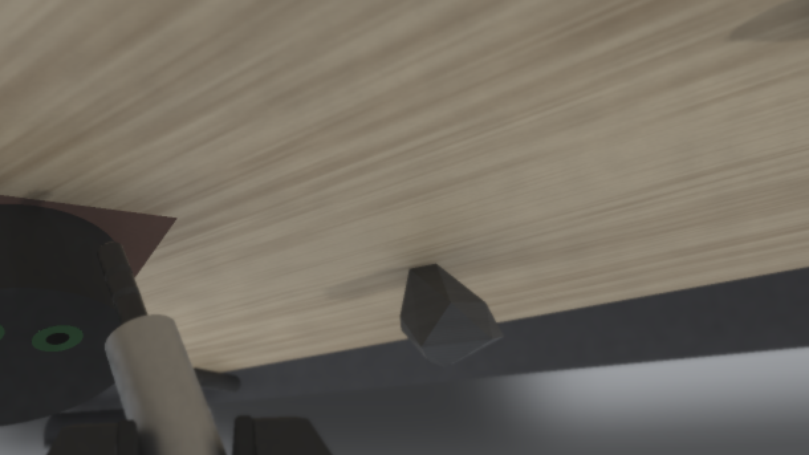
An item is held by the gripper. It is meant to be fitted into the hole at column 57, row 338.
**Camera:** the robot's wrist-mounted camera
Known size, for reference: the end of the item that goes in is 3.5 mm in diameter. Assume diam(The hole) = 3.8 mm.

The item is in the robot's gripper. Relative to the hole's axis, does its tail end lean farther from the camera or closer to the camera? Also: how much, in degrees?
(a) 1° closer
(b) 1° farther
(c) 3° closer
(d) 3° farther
c

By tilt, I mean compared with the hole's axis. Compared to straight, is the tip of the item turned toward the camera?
No

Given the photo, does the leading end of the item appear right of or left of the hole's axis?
right

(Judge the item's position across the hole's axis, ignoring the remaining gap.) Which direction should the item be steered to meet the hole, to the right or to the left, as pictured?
It should be steered to the left.

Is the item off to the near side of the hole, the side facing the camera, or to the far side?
near

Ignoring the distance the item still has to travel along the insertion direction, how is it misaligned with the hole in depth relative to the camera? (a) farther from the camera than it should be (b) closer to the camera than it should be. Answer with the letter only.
b

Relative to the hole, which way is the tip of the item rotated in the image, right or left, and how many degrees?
Left, 8 degrees

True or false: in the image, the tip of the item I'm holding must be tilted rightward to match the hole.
True
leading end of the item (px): [108, 247]
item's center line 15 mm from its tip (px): [143, 344]
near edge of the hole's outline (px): [56, 332]
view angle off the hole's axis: 61°
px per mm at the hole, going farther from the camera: 3.1
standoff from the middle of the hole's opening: 5.4 mm
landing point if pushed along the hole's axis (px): [103, 214]
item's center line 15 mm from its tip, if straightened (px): [125, 352]
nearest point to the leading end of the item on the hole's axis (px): [60, 369]
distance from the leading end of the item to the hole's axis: 32.5 mm
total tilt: 9°
